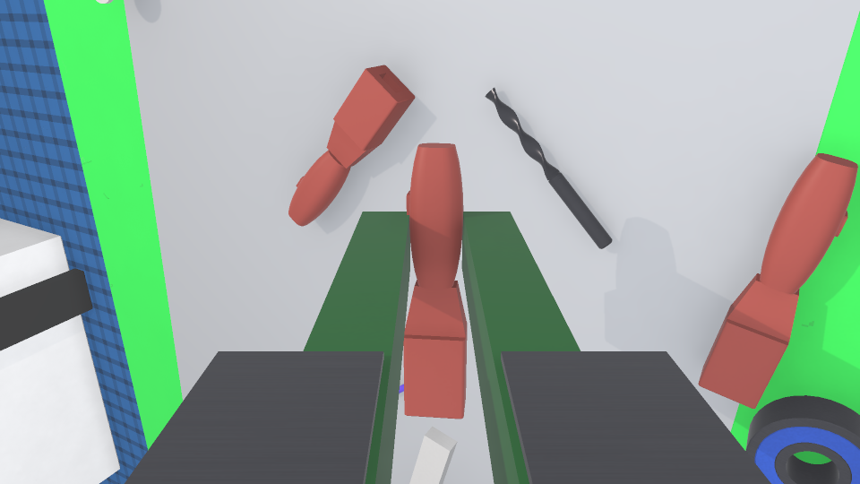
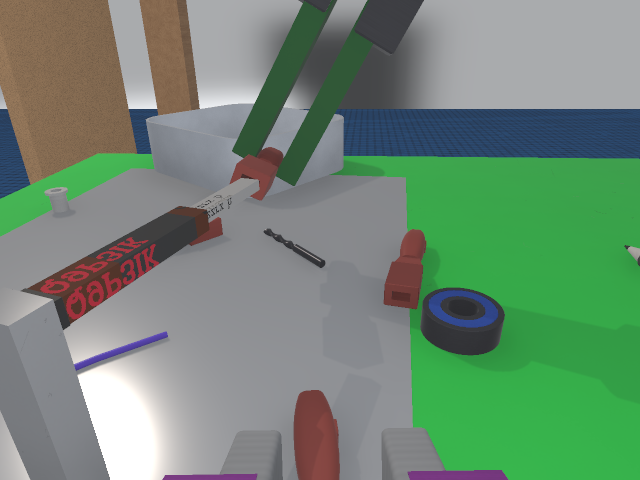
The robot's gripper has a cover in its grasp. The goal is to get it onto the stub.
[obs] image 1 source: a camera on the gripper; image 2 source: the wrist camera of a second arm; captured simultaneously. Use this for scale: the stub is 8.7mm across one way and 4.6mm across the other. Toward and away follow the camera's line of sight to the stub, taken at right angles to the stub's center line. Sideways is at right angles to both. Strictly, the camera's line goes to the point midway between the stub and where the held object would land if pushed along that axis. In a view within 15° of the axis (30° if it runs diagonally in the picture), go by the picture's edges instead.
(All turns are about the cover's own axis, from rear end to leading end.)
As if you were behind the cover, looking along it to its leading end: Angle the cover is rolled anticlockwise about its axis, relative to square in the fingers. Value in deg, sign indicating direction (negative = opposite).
-6
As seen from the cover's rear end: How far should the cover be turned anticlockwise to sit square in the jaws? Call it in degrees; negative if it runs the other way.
6
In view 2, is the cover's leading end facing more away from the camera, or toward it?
toward
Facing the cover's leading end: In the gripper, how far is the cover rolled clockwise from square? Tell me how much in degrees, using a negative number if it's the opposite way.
-6
